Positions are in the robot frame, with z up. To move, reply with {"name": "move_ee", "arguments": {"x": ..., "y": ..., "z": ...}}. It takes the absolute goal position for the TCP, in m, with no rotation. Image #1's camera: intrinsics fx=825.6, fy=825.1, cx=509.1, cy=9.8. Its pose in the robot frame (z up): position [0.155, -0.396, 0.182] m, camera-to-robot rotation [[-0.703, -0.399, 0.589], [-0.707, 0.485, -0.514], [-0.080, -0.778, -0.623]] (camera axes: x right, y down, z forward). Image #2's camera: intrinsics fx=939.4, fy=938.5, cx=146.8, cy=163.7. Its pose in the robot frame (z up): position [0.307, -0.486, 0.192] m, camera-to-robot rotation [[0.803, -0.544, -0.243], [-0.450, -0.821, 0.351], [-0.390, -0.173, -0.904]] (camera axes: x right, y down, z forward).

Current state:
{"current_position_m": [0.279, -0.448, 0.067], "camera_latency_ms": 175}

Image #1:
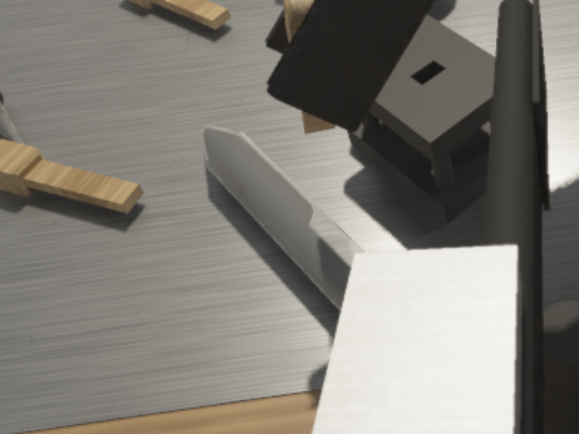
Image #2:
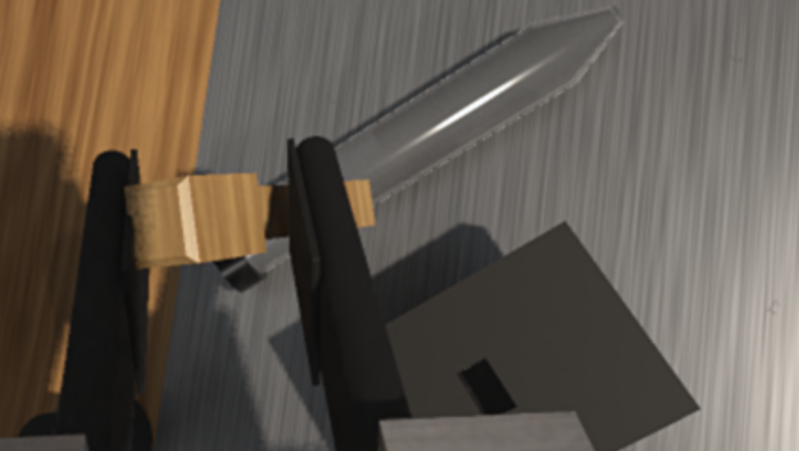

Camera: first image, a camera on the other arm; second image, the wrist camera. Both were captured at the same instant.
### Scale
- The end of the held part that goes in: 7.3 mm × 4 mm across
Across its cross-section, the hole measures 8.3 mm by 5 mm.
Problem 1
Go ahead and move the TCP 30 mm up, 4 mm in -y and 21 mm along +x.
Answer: {"name": "move_ee", "arguments": {"x": 0.300, "y": -0.452, "z": 0.097}}

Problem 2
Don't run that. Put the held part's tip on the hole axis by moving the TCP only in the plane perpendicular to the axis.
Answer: {"name": "move_ee", "arguments": {"x": 0.279, "y": -0.482, "z": 0.067}}
